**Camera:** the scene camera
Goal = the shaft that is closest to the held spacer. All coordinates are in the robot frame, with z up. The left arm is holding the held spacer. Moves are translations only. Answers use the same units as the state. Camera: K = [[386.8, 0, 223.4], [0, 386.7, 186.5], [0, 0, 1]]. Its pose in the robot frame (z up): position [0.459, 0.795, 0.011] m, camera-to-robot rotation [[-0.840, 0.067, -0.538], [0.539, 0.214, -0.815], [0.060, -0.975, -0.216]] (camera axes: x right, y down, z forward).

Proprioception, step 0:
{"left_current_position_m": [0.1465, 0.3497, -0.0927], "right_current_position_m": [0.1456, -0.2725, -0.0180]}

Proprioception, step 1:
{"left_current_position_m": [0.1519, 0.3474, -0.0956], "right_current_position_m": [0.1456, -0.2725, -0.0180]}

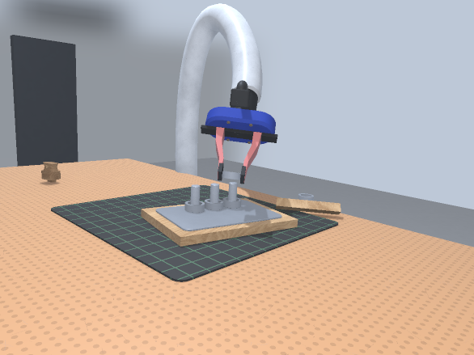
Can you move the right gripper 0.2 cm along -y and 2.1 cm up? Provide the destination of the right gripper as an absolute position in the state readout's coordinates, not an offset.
[0.1456, -0.2745, 0.0030]
